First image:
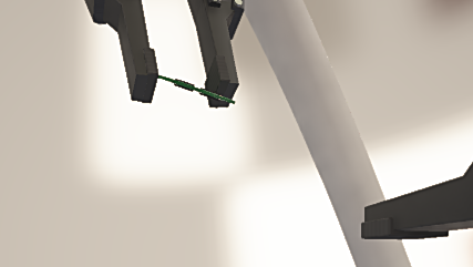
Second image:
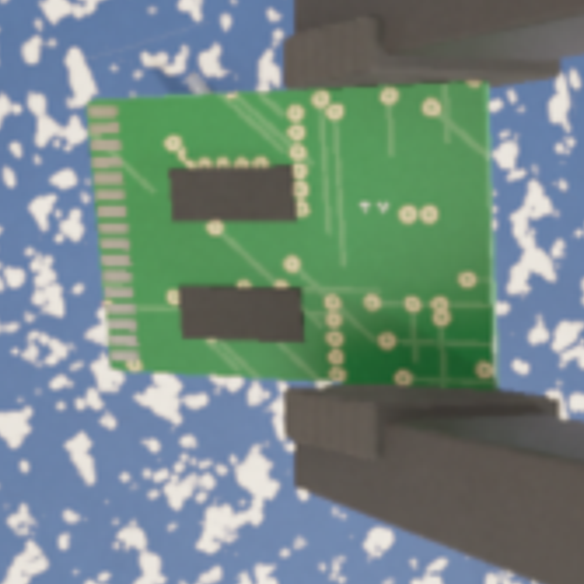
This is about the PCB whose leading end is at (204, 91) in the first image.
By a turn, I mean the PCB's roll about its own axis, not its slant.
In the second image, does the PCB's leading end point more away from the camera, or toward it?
Away

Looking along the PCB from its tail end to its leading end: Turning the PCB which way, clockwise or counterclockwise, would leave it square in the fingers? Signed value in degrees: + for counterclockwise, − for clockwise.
-13.4

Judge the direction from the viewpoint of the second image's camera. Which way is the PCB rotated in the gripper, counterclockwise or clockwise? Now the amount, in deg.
13.4 deg counterclockwise

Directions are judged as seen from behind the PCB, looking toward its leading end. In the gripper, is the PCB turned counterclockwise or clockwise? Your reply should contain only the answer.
Counterclockwise
